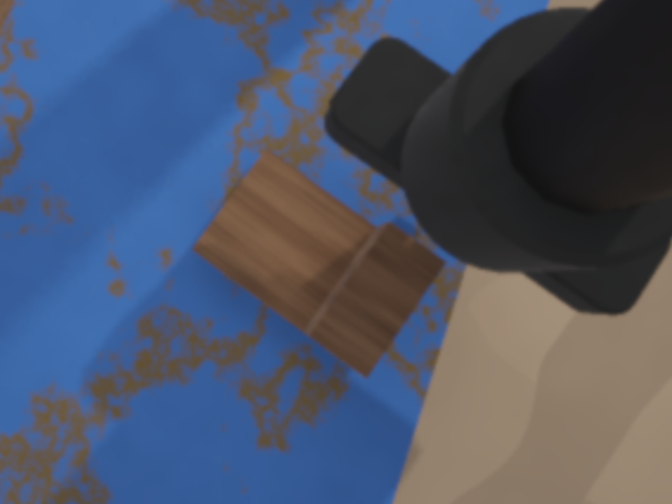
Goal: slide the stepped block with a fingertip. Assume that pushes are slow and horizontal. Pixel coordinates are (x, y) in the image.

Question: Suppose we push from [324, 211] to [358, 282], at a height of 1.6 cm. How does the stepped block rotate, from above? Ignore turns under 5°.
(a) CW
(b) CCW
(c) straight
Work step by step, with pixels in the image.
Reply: In the image, it goes mostly down.
The center of mass is at [338, 276].
The push's line passes right of the center of mass.
Pushing down, right of the center of mass, turns it clockwise.
Answer: a
